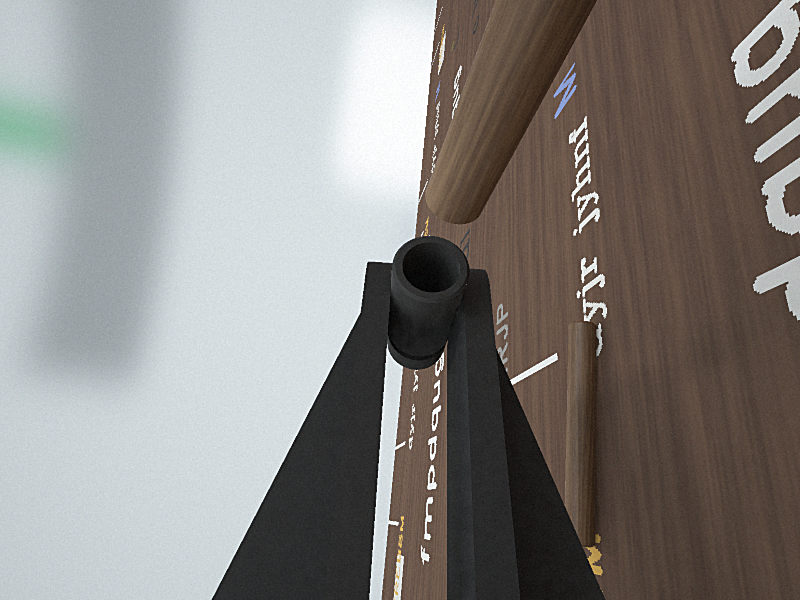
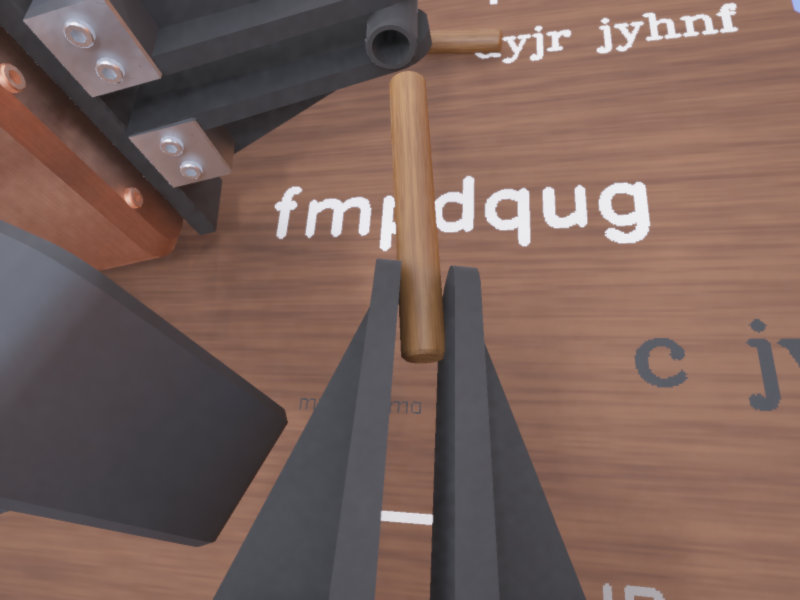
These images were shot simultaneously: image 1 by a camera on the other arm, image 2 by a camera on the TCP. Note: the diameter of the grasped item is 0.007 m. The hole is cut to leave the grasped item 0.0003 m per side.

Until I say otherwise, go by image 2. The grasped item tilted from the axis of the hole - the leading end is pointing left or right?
left
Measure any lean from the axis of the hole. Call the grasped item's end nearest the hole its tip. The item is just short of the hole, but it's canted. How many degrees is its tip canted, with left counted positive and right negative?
+4°
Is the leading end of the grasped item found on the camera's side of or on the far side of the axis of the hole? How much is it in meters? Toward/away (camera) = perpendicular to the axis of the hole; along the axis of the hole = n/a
far side, 0.0006 m
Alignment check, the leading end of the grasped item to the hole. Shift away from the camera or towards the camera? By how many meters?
towards, 0.0006 m
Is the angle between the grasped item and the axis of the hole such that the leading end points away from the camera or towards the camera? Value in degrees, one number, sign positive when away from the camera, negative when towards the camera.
-8
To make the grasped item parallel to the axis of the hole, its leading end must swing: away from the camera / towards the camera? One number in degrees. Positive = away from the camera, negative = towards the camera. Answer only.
8
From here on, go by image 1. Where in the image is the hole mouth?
(431, 266)
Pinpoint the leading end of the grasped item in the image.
(452, 203)
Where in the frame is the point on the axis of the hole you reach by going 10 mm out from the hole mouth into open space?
(440, 222)
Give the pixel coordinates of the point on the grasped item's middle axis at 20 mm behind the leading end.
(521, 51)
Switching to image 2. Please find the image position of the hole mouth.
(391, 48)
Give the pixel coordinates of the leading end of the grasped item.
(407, 83)
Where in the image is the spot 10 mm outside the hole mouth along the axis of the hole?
(389, 81)
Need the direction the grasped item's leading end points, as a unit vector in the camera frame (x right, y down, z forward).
[-0.04, -0.93, 0.36]
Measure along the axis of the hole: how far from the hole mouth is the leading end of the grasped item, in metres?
0.0095 m
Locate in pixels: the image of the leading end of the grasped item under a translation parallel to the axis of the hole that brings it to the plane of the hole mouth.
(408, 51)
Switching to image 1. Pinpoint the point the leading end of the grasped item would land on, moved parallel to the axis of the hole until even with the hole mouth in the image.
(442, 246)
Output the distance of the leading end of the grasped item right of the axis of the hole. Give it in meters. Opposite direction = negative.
0.0010
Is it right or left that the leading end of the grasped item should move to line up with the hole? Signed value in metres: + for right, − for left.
-0.0010
